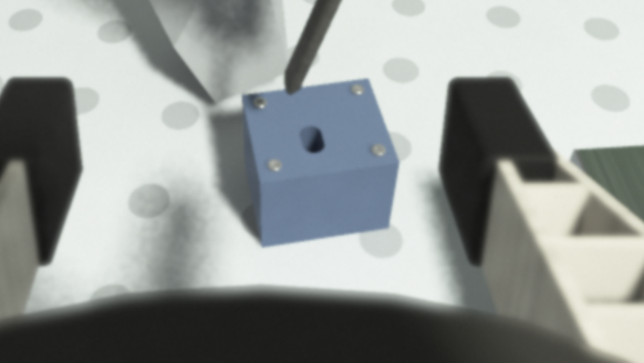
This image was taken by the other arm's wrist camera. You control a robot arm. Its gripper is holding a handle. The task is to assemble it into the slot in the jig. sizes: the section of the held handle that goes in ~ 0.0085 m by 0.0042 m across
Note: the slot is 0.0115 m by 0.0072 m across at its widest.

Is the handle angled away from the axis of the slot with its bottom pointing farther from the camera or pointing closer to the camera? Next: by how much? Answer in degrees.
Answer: Farther, 4.3°
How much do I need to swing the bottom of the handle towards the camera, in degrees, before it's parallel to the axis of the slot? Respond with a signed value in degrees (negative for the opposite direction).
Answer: 4.3
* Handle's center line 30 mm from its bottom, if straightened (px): [289, 13]
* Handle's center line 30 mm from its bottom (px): [318, 22]
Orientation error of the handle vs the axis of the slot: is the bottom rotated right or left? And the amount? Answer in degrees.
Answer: Left, 15.5°
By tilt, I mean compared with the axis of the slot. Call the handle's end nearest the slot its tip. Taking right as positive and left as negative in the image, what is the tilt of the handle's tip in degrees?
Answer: -15.5°
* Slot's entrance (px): [312, 139]
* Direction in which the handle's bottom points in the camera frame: [-0.25, 0.63, 0.74]
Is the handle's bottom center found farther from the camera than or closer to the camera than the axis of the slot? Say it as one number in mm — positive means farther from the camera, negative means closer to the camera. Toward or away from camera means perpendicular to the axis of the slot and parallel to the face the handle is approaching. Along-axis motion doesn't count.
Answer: -1.2
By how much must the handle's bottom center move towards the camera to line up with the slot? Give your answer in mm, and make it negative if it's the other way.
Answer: -1.2
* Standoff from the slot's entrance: 25.0 mm
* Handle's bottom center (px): [288, 88]
